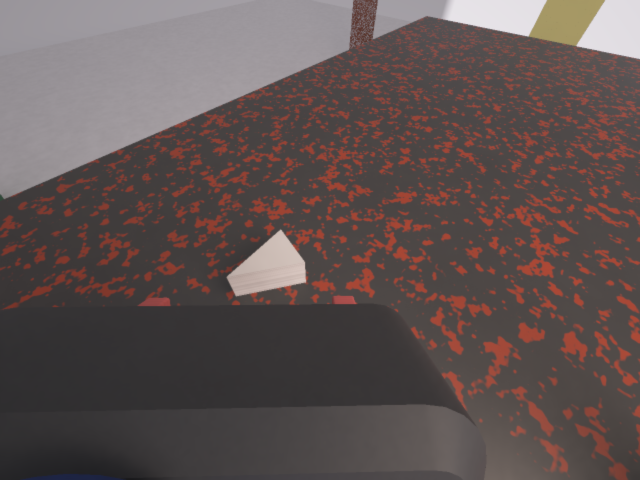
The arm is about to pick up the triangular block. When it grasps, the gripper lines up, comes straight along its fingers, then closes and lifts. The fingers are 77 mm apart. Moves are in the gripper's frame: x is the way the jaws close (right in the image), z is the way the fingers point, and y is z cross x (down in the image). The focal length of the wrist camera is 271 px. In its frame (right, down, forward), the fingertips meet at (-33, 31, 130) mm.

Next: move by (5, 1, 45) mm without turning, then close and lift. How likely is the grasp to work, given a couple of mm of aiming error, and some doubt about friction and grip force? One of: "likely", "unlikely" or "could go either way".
could go either way
